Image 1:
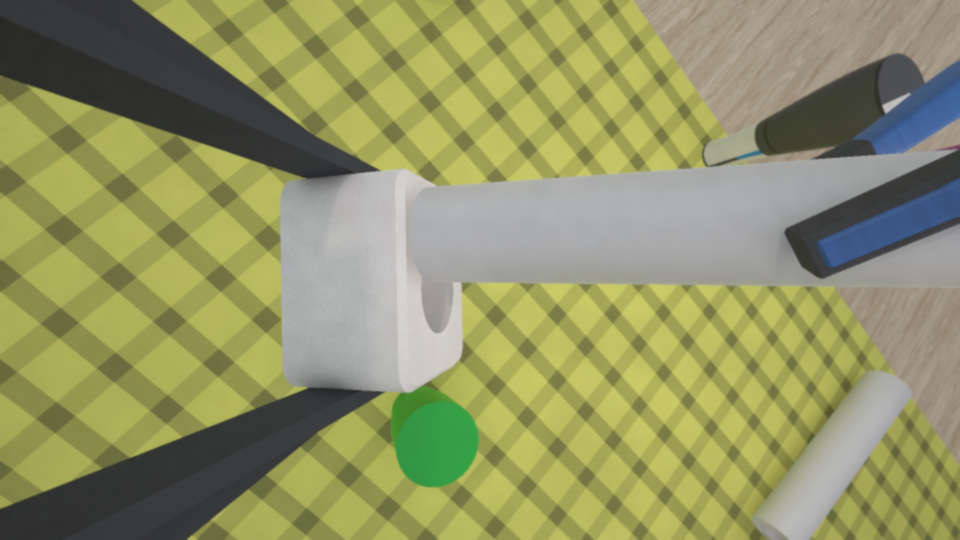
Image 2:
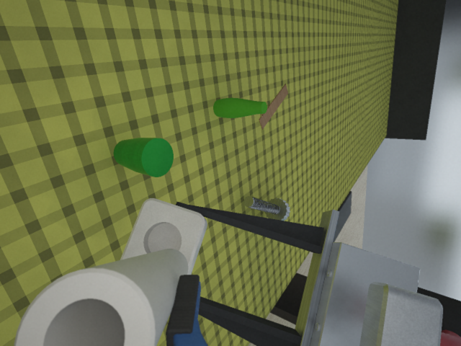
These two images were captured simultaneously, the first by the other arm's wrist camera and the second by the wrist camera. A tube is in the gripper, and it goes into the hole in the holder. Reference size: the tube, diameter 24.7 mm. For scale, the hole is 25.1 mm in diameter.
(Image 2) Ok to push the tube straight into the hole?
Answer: Not yet. Tilt the tube's back end 4 degrees left, pivoting on its leading end. Move the tube 5.4 mm left and 17.0 mm up in the image. Then slide it straight in.
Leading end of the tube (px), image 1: (432, 235)
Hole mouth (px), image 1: (438, 289)
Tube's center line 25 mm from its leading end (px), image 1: (525, 232)
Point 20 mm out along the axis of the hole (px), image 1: (507, 288)
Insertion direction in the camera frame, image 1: [-0.96, 0.03, 0.27]
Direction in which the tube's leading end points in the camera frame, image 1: [-0.94, 0.00, 0.33]
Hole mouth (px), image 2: (162, 241)
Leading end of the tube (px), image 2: (168, 268)
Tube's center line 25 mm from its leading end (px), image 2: (163, 273)
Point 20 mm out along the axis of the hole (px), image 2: (155, 241)
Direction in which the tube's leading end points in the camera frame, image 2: [-0.10, 0.24, 0.97]
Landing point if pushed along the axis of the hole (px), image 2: (169, 268)
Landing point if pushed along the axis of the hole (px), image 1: (423, 235)

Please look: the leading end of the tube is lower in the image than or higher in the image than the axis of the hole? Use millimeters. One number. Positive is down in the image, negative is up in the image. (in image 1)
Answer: -14.9

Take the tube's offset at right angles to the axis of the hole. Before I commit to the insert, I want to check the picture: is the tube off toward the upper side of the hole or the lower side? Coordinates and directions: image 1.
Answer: It's off toward the upper side in the picture.
